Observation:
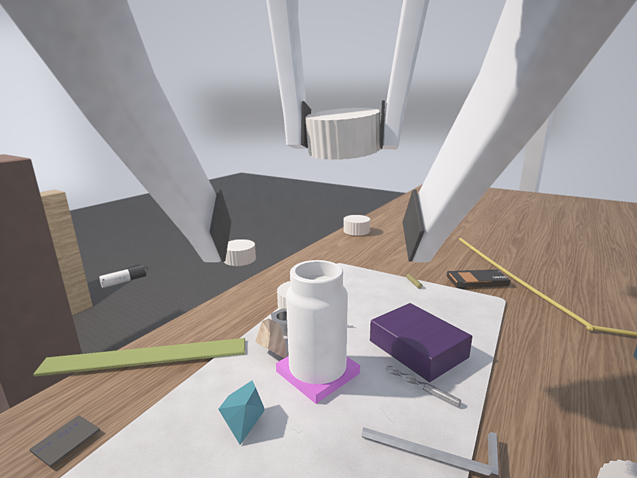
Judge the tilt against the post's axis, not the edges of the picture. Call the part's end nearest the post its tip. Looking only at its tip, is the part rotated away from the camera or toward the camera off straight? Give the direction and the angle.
Away from the camera, 6°
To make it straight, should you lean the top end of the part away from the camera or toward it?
away
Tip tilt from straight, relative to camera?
6° away from the camera.
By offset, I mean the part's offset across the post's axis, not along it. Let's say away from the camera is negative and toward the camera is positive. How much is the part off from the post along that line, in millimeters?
+16.5 mm
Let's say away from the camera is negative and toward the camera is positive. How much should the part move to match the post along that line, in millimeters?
-16.5 mm
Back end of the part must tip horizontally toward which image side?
Right
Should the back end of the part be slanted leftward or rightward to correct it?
It should be slanted rightward.
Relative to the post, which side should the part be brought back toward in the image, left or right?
Left
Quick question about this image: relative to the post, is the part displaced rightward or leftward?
It's displaced rightward.
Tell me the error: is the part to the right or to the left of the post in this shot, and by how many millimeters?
To the right, 18.4 millimeters
